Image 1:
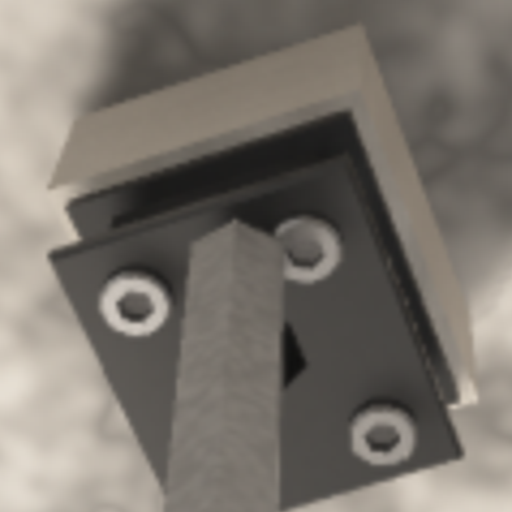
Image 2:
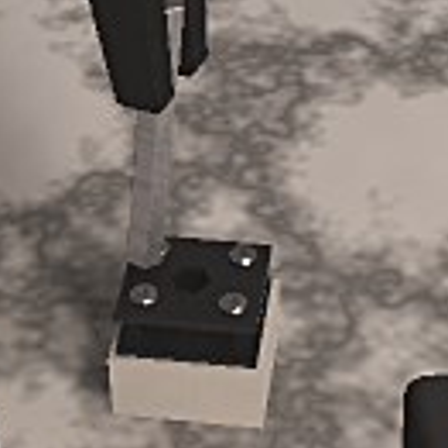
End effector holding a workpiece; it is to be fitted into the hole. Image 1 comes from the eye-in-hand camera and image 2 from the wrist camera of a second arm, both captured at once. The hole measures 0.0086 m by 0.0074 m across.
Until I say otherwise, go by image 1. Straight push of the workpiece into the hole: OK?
No. Swing the workpiece's back end 2° to the left and 5° nearer to the camera, pivoting on its leading end. Roll it 19° anticlockwise, as seen from its back end. Shift the workpiece 2 mm to the right and 10 mm further from the camera. Then push it straight in.
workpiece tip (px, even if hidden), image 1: [238, 261]
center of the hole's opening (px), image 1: [256, 357]
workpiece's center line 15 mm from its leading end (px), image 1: [231, 372]
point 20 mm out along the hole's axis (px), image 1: [240, 492]
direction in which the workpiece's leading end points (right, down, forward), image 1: [-0.06, -0.55, 0.83]
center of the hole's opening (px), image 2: [190, 279]
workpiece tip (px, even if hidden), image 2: [144, 256]
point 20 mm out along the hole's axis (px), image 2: [187, 204]
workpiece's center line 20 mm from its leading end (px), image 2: [150, 182]
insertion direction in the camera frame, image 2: [-0.06, 0.74, 0.67]
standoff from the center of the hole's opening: 3 mm
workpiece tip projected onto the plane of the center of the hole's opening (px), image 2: [145, 266]
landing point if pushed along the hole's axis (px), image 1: [240, 245]

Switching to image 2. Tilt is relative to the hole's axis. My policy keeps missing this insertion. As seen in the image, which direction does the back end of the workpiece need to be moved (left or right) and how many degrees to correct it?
Left, 5 degrees

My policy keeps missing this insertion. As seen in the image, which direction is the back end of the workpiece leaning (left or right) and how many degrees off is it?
Right, 5 degrees

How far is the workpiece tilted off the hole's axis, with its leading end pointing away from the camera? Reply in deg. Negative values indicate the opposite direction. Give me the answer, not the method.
1

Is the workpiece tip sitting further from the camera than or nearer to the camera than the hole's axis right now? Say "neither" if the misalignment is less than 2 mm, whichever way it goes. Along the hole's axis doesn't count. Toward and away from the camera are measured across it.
further

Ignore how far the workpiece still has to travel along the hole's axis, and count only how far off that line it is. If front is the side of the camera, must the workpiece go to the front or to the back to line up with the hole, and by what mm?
To the front, 4 mm.
